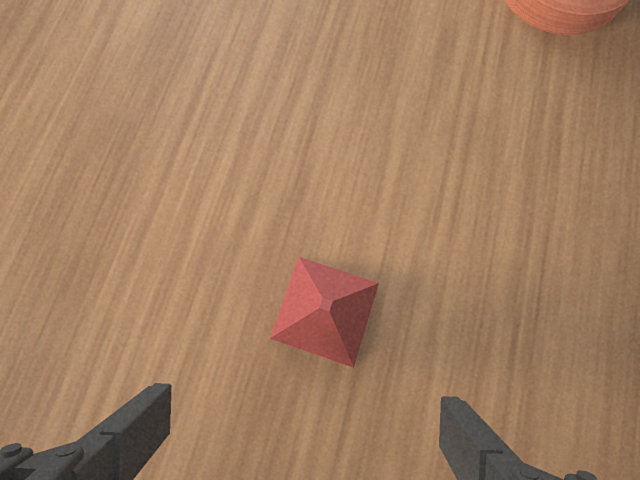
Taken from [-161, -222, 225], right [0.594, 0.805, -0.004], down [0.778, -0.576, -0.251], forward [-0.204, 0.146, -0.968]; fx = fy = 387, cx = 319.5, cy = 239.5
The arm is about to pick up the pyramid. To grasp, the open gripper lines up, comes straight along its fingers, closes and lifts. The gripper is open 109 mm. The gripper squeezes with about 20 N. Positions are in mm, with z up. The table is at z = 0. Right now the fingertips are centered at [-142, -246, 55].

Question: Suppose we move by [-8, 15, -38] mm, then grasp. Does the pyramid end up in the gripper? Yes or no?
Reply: No

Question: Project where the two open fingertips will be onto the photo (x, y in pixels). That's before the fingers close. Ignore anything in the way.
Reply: [217, 364] and [430, 373]

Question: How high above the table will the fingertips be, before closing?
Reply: 17 mm

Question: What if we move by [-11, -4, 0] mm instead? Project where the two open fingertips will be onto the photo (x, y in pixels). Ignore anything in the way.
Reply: [149, 392] and [414, 404]

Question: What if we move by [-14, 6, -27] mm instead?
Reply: [188, 366] and [413, 376]
